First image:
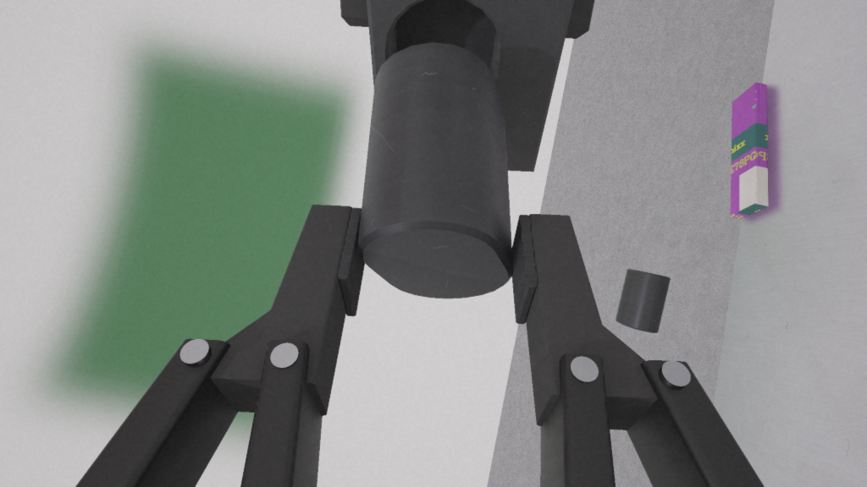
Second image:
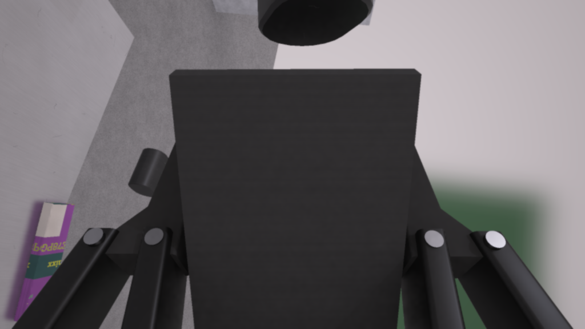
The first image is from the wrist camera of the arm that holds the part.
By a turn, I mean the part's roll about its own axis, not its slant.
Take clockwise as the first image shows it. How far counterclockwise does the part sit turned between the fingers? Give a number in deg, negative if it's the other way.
21
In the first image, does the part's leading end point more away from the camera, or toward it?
away
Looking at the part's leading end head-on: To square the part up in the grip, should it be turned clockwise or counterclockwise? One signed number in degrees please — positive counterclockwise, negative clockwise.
21
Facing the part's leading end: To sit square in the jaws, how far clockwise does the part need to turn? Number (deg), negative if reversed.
-21
